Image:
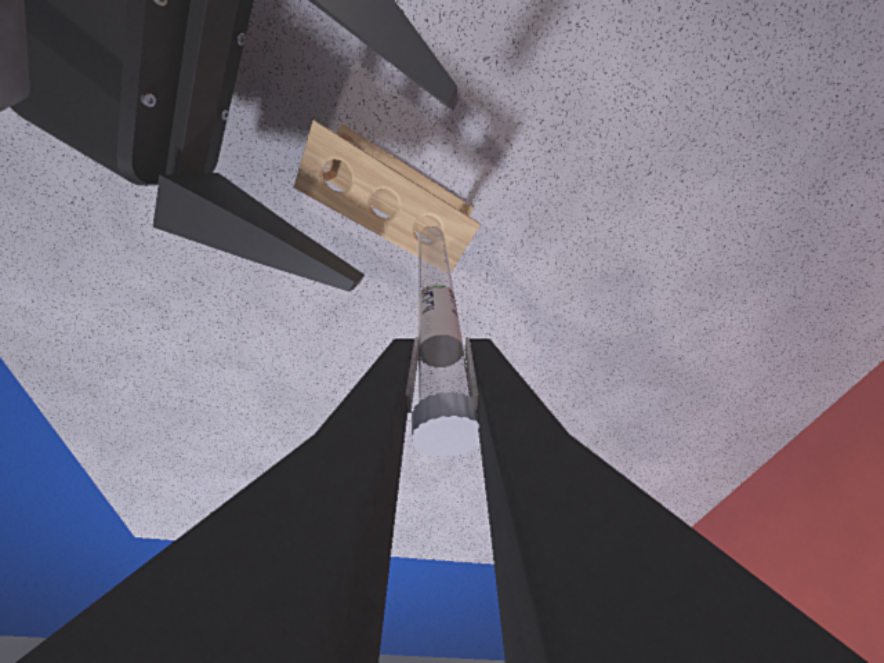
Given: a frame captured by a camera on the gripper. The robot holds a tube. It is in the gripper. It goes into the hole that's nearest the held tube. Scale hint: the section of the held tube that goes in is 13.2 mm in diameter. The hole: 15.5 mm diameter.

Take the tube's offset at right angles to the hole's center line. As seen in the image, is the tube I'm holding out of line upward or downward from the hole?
upward

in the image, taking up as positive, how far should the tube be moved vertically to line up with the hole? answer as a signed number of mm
-2.8 mm

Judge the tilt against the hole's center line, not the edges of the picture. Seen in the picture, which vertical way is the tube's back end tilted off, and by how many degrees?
Down, 8°

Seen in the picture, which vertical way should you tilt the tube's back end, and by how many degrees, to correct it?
Up, 8°

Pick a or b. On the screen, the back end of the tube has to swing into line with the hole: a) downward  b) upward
b

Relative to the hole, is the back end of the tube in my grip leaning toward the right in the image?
Yes

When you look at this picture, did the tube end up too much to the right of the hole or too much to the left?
right

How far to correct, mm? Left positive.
2.8 mm

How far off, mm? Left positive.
-2.8 mm
